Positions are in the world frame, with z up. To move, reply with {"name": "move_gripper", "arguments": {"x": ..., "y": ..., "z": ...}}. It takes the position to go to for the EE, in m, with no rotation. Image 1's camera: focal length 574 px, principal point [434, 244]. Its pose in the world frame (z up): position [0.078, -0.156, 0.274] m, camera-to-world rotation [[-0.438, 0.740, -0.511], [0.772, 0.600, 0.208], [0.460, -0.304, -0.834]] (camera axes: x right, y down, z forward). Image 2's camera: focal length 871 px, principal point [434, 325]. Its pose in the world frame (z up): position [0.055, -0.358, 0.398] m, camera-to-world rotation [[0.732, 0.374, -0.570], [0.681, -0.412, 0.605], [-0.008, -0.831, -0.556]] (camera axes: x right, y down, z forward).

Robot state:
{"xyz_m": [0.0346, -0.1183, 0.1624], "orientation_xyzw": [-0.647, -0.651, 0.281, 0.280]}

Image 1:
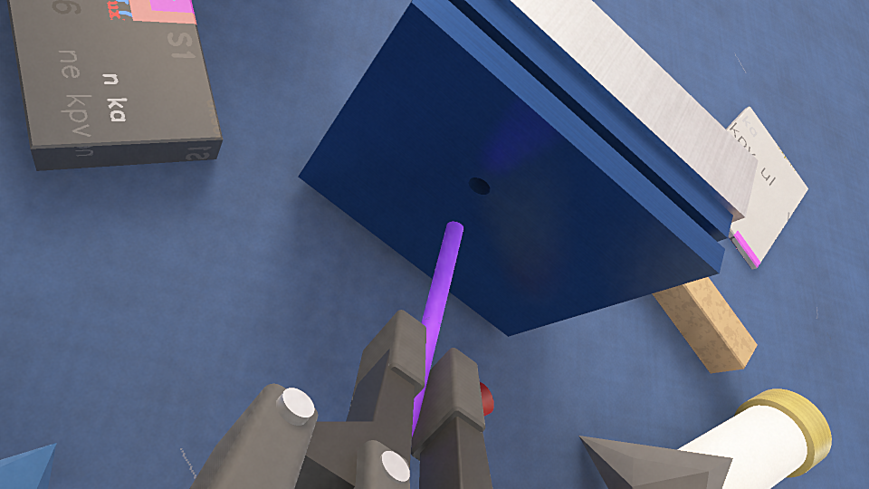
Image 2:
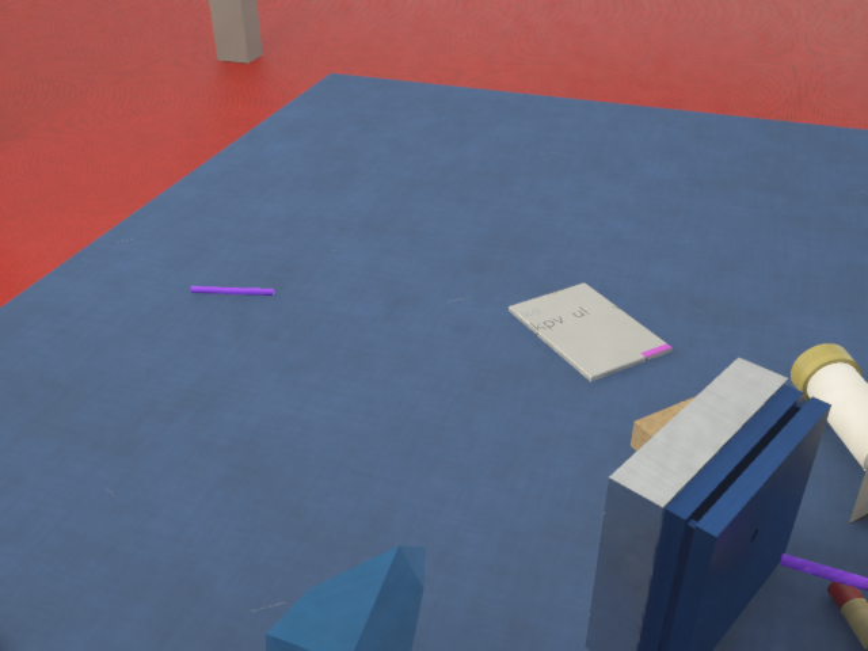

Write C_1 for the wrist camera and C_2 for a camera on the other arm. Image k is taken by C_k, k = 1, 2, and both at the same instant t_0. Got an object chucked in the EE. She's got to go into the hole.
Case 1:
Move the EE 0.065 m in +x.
{"name": "move_gripper", "arguments": {"x": 0.0996, "y": -0.1183, "z": 0.1624}}
